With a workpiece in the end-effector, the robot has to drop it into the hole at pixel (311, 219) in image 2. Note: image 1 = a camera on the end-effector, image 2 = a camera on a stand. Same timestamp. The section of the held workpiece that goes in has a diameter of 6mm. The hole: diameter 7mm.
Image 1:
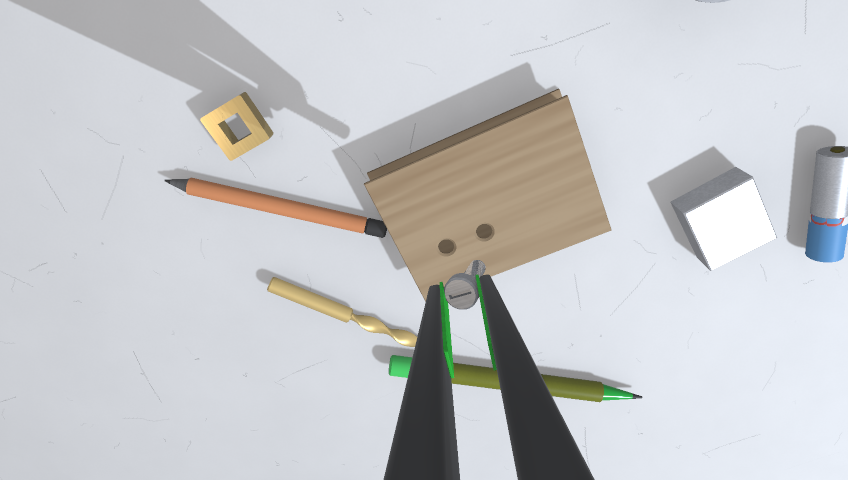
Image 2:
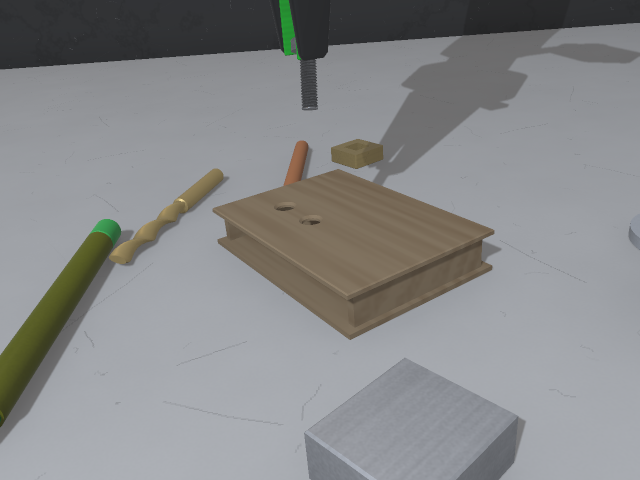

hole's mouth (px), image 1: (484, 232)
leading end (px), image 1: (478, 267)
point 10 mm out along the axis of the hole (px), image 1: (486, 242)
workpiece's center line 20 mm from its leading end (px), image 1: (463, 289)
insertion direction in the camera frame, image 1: [0.00, -0.43, 0.90]
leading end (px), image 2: (310, 109)
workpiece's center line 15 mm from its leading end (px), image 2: (308, 65)
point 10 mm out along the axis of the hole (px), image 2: (308, 194)
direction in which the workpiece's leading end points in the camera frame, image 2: [0.04, 0.99, 0.10]
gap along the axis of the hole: 38.8 mm
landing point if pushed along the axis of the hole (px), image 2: (318, 211)
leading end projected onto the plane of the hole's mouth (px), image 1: (469, 223)
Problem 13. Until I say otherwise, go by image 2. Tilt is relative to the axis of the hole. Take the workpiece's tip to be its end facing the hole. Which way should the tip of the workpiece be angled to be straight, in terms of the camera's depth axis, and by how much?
Away from the camera, 20.1°
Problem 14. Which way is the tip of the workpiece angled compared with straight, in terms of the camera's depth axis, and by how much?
Toward the camera, 20.1°
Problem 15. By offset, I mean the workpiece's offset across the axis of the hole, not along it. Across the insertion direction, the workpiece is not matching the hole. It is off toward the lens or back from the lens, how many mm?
Back from the lens, 7.1 mm.
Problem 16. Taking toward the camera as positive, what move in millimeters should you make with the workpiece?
7.1 mm
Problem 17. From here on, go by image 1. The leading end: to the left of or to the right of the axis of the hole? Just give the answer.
left
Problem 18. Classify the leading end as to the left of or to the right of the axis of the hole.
left
